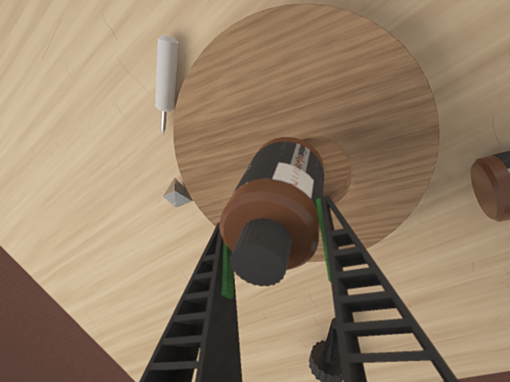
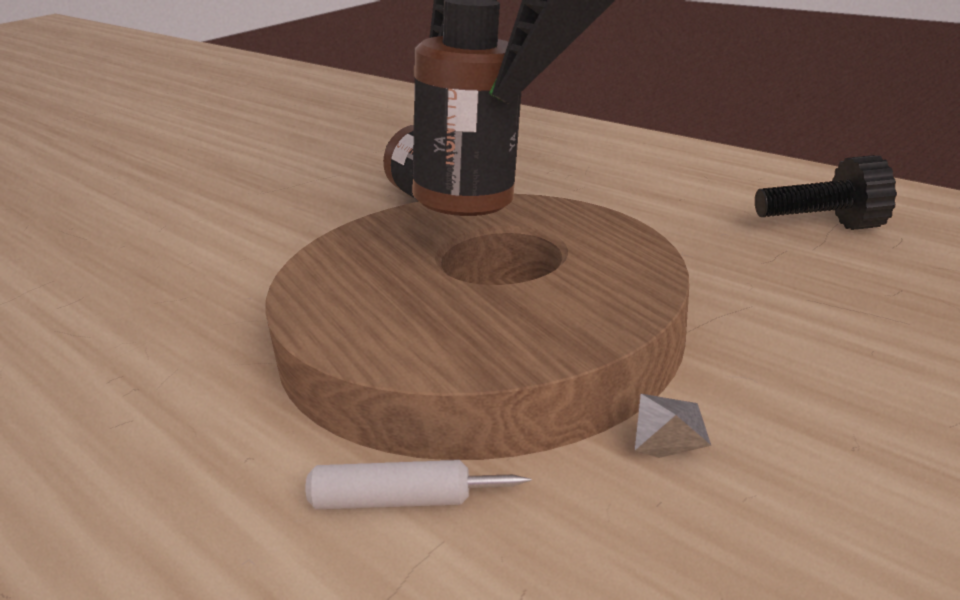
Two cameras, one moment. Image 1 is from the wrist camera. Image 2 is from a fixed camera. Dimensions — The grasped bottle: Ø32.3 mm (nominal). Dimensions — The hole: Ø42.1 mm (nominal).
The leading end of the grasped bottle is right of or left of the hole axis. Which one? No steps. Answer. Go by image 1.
Left
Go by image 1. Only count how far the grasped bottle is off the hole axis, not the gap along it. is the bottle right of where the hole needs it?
no
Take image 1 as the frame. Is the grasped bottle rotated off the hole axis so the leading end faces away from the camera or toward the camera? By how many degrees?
Toward, 7°
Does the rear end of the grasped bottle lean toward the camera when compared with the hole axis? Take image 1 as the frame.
No
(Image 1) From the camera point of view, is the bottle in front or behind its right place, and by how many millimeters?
In front, 11 mm
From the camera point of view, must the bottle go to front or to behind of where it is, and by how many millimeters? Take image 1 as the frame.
To behind, 11 mm
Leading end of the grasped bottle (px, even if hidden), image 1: (288, 169)
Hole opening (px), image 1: (310, 177)
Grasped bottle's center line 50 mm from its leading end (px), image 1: (265, 242)
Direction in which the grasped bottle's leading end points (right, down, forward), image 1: [0.24, -0.51, 0.82]
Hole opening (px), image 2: (501, 253)
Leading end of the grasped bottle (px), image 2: (462, 199)
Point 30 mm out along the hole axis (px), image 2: (496, 171)
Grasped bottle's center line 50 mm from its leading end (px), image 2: (470, 38)
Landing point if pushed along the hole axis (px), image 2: (468, 270)
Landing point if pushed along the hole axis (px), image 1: (295, 152)
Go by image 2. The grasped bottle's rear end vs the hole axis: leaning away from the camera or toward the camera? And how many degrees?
Away, 2°
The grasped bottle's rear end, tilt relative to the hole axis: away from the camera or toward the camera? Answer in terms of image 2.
Away
